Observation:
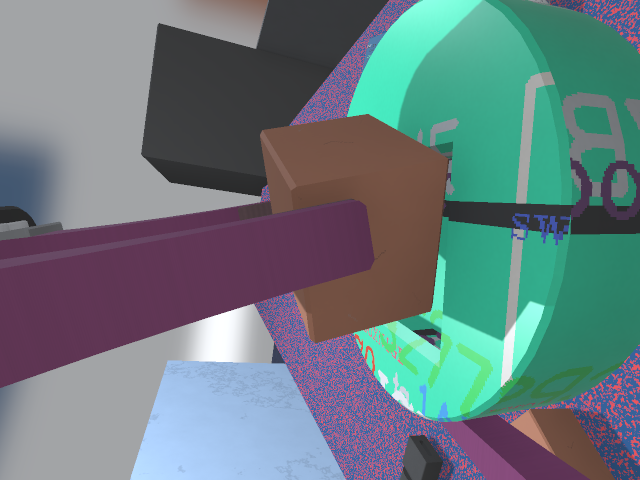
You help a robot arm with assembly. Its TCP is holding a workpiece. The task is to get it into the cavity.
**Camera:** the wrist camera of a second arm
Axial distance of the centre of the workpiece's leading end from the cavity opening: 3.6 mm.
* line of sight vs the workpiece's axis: 65°
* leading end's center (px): (401, 206)
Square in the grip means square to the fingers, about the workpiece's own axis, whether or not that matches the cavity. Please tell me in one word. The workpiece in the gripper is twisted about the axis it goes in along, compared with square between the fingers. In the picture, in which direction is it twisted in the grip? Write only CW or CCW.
CW
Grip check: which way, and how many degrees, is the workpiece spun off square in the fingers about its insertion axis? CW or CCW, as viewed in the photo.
CW 23°
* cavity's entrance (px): (392, 243)
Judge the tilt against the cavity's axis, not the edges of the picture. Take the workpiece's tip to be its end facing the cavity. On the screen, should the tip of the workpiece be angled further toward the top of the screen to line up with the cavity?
No
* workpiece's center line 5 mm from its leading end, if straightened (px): (378, 205)
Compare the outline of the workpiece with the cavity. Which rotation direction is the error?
Clockwise
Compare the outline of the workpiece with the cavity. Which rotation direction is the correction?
Counterclockwise
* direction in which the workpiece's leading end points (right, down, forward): [0.96, -0.21, 0.20]
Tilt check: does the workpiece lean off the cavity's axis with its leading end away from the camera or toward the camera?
toward
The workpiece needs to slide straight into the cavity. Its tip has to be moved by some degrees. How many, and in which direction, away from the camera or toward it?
4 degrees, away from the camera.
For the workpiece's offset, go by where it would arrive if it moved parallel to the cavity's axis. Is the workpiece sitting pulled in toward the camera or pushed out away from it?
Pulled in toward the camera, 11 mm.
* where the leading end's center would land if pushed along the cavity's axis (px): (416, 206)
